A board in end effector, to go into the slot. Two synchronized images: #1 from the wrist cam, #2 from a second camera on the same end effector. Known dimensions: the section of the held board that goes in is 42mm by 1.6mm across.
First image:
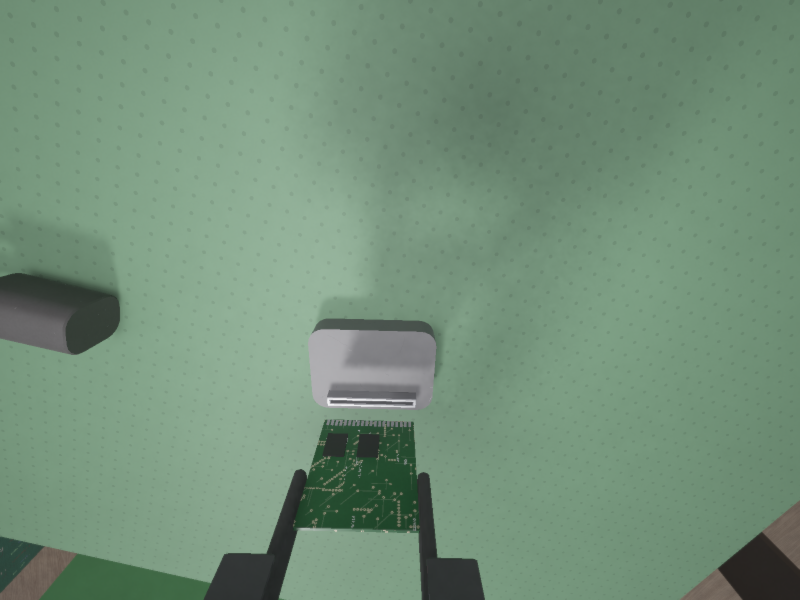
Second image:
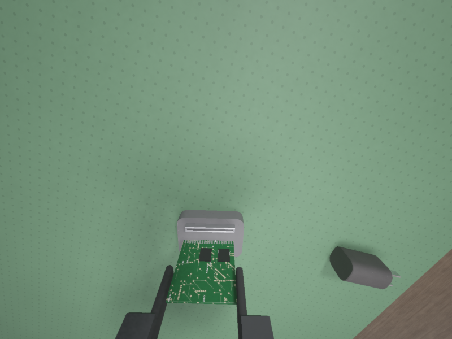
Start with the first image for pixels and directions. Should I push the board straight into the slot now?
Yes. It's lined up and straight, so guide it straight in.
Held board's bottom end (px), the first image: [369, 421]
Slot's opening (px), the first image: [371, 402]
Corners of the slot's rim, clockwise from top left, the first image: [330, 400], [412, 402], [412, 405], [330, 403]
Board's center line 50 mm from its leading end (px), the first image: [356, 527]
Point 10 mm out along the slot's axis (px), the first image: [369, 416]
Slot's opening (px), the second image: [209, 230]
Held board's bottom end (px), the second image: [208, 240]
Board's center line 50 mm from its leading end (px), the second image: [201, 301]
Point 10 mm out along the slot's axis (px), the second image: [209, 238]
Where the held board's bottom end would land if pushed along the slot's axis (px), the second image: [209, 230]
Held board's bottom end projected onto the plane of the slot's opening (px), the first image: [371, 402]
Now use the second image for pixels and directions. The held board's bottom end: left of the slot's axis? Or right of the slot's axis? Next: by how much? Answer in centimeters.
0.00 cm
